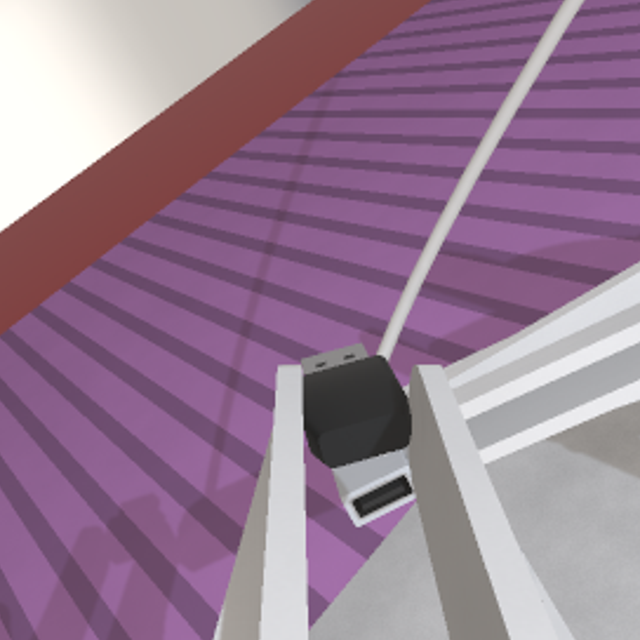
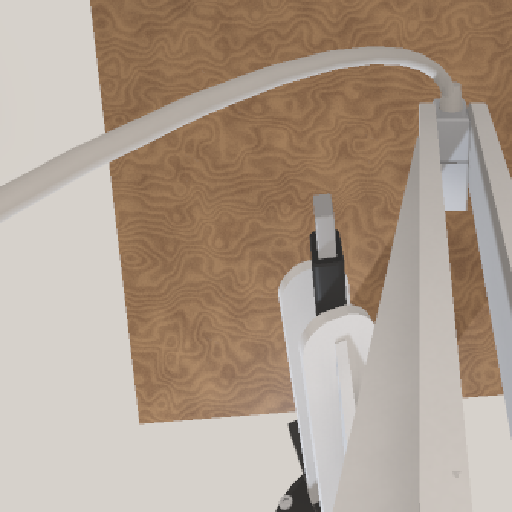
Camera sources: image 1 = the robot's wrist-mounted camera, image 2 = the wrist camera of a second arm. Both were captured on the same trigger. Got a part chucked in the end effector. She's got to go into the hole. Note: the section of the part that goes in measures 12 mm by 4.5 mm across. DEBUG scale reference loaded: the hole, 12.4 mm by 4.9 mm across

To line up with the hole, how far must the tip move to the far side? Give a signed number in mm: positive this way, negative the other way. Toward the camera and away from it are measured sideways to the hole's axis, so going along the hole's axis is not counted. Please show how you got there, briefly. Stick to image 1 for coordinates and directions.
Image 1: tip at (333, 361), hole at (382, 496)
Image 2: tip at (323, 204), hole at (448, 196)
Let g be the gap along the axis, d the offset away from image 1's camera, and s the offset to the right in image 1
s ≈ 0.8 mm
In image 1 it looks -27.0 mm out along the axis: 0.52 g + 0.85 d = -27.0
In image 2 it looks 3.1 mm out along the axis: 0.88 g - 0.08 d + 0.46 s = 3.1
Solving: g = 0.2 mm, d = -31.9 mm
=> 31.9
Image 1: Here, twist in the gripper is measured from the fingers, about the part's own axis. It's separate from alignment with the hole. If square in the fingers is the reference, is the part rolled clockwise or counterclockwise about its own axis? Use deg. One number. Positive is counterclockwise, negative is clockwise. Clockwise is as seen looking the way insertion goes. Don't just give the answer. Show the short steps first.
Across its tip, its midline runs from (303, 369) to (364, 352)
Square in the fingers, that would run from (302, 362) to (365, 360)
So it's rolled about 14° counterclockwise
=> 14
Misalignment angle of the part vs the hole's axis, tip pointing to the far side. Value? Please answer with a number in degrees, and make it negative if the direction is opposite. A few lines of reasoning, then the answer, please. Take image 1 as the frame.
Tip at (333, 361)
30 mm back along its center line: (359, 426)
If it were straight, that would be at (359, 427)
The difference has a component of 0.8 px to the near side
At about 5.7 px/mm, that's 0.8 / 5.7 = 0.1 mm
Its rear end leans asin(0.1 / 30) = 0° that way
=> 0
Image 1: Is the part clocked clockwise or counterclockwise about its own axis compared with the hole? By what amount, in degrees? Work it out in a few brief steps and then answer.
Across its tip, its midline runs from (303, 369) to (364, 352)
Matched to the hole, that would run from (305, 375) to (362, 347)
So it's rolled about 12° clockwise
=> clockwise, 12 deg
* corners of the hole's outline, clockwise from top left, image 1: (350, 500), (404, 474), (413, 492), (360, 518)
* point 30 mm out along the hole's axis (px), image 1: (414, 579)
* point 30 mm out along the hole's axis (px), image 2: (445, 290)
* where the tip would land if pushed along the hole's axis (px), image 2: (323, 204)
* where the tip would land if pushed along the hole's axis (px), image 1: (333, 361)
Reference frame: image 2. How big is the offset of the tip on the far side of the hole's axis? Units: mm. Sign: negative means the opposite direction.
-2.2
